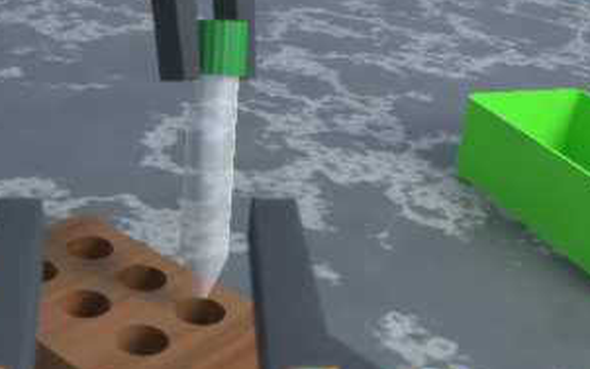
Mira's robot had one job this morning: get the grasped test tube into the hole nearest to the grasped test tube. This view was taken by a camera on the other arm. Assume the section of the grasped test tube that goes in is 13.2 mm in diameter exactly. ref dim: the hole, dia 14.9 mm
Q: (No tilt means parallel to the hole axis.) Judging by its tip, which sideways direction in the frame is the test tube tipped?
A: Right

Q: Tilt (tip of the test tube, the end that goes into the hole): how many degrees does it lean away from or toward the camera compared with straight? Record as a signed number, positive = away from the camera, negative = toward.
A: -16°

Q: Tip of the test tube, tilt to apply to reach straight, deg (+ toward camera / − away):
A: -16°
